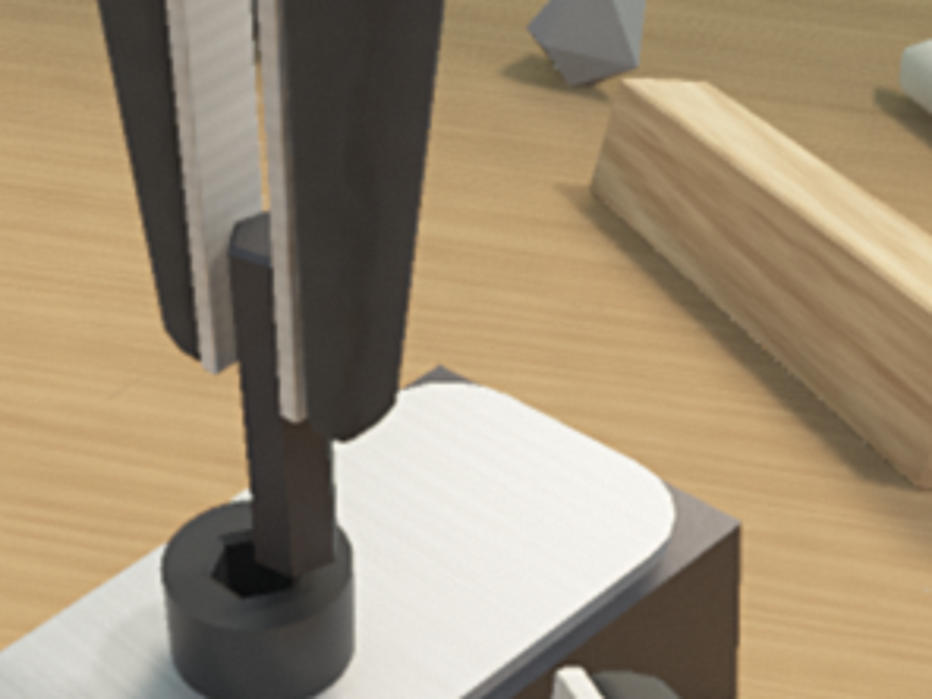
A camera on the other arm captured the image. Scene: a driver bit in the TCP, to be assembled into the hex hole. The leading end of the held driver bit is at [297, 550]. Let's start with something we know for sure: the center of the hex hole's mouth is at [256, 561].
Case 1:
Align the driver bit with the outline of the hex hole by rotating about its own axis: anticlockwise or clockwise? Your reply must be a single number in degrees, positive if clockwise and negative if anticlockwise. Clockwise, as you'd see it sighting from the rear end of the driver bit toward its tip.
11
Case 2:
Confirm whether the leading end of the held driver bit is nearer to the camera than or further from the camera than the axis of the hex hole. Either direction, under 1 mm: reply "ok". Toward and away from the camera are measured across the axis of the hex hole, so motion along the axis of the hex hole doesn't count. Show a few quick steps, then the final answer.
Tip at [297, 550], hex hole at [256, 561]
Gap along the axis ≈ 2.3 mm
Pushed straight in, it lands at [298, 569]
Its miss has a component of 11.3 px nearer to the camera
Scale that way ≈ 8.03 px/mm
Offset = 11.3 / 8.03 = 1.4 mm
Final answer: nearer
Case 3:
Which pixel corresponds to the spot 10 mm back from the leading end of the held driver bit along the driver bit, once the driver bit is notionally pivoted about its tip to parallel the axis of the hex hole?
[292, 459]
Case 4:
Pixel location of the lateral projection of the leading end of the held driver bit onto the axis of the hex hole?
[254, 542]
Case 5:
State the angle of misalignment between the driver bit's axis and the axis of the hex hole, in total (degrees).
1
